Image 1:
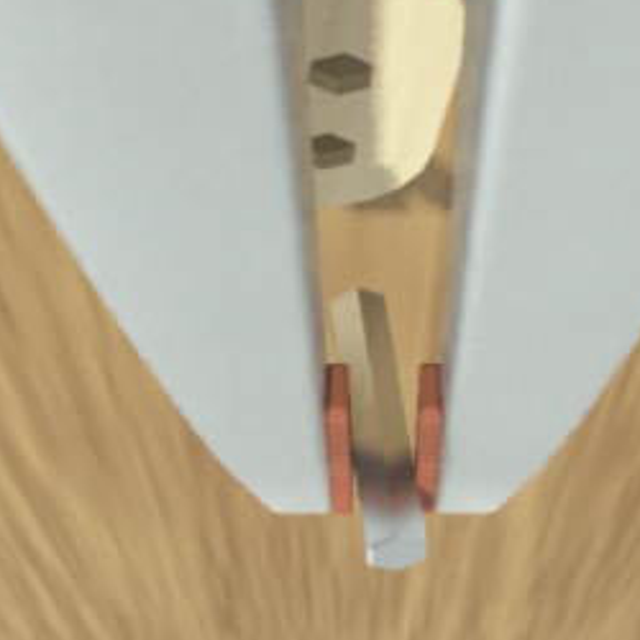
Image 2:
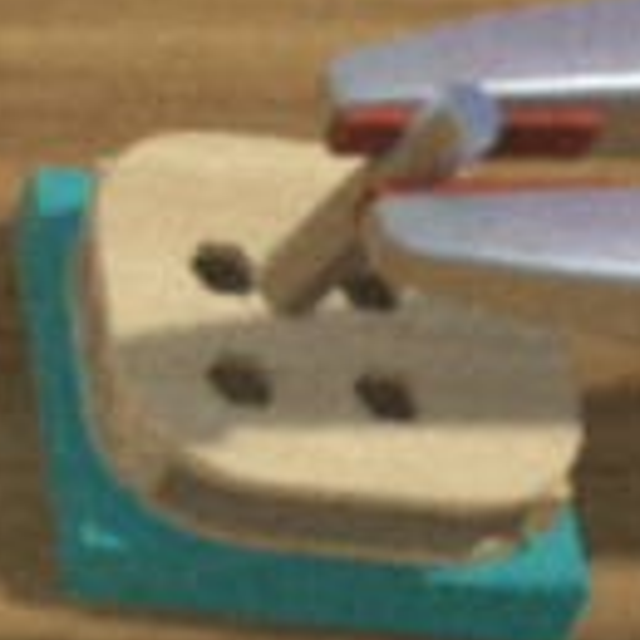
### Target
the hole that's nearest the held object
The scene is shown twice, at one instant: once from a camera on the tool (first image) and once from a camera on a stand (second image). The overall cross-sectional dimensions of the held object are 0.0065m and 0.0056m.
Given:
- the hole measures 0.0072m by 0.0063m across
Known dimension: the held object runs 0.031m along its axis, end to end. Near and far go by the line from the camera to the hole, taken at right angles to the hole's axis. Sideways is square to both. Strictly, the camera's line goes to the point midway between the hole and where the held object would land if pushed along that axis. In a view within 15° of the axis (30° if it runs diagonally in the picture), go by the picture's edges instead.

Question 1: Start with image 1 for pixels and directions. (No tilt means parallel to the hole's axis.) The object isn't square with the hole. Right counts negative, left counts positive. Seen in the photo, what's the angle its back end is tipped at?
-6°
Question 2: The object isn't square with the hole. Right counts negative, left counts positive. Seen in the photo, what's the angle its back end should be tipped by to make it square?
6°
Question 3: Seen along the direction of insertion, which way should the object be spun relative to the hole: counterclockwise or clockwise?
It should be spun clockwise.
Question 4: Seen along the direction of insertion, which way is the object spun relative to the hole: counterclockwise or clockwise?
It's spun counterclockwise.
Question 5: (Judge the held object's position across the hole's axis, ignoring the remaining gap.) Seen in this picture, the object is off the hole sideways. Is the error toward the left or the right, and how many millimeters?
Toward the right, 3.3 mm
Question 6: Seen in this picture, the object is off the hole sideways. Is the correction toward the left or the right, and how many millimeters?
Toward the left, 3.3 mm
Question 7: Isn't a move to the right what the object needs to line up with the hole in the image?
No
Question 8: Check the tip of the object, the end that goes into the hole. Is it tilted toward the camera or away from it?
Away from it
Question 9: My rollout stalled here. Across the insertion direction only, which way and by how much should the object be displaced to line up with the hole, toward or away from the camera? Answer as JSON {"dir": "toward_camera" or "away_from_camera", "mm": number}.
{"dir": "toward_camera", "mm": 2.5}
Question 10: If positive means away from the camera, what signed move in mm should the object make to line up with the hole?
-2.5 mm
